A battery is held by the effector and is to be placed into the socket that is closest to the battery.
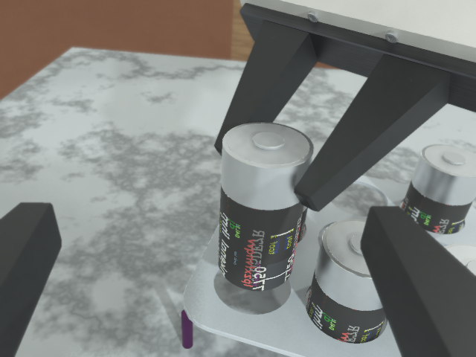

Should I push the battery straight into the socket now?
Yes. It's lined up and straight, so guide it straight in.
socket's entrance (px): (252, 281)
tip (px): (255, 262)
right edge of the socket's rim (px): (291, 286)
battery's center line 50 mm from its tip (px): (265, 167)
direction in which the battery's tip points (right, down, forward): [-0.05, 0.82, 0.57]
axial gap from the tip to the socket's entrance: 0.0127 m
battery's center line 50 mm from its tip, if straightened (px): (265, 167)
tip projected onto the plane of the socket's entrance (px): (253, 281)
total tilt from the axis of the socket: 0.1°
